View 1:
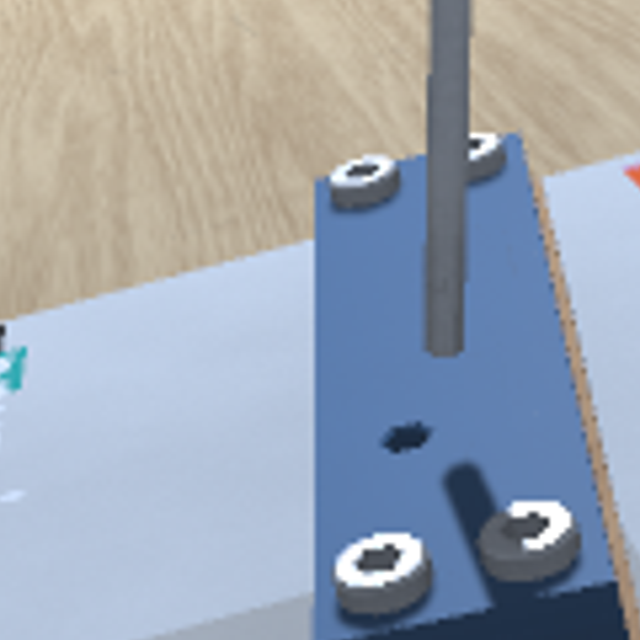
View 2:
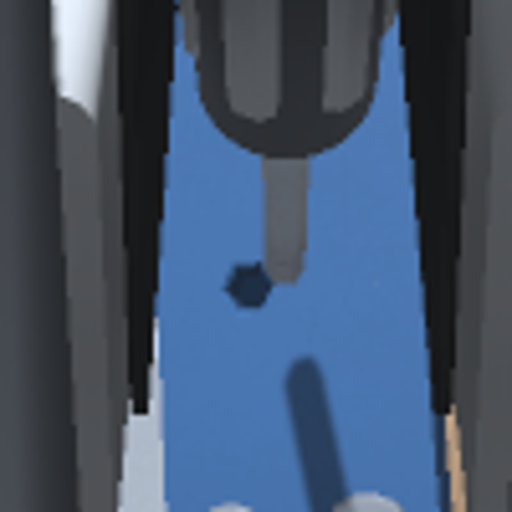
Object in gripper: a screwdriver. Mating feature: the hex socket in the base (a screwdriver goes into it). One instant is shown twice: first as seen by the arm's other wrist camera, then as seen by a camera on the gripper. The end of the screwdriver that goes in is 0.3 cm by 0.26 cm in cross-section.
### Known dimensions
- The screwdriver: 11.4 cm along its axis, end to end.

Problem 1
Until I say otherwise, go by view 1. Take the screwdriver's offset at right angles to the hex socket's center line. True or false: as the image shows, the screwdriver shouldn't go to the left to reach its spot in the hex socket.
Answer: False

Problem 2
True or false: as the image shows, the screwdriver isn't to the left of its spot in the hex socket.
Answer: True

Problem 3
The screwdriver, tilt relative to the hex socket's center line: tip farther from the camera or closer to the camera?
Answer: Closer

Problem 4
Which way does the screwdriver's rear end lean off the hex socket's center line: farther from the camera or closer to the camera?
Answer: Farther

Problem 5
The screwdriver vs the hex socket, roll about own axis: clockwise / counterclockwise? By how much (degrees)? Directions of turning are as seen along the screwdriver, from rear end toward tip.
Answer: Can't tell exactly from this view: probably between 7.0° clockwise and 24.0° counterclockwise. A closer look or another angle would help.

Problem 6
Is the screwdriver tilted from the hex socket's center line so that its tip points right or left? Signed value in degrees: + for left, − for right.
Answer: 14.8

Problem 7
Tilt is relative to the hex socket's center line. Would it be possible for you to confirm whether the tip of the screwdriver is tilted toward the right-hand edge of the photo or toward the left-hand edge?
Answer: It is tilted toward the left-hand edge.
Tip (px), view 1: (443, 351)
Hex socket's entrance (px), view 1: (406, 437)
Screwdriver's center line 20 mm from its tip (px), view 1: (448, 93)
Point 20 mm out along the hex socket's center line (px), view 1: (341, 203)
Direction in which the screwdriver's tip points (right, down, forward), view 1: [-0.01, 0.95, 0.31]
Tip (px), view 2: (284, 267)
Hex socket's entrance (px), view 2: (248, 288)
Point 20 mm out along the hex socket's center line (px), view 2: (173, 243)
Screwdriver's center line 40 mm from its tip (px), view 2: (287, 73)
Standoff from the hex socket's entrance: 6.3 mm
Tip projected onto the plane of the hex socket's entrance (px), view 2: (304, 281)
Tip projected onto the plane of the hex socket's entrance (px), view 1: (462, 424)
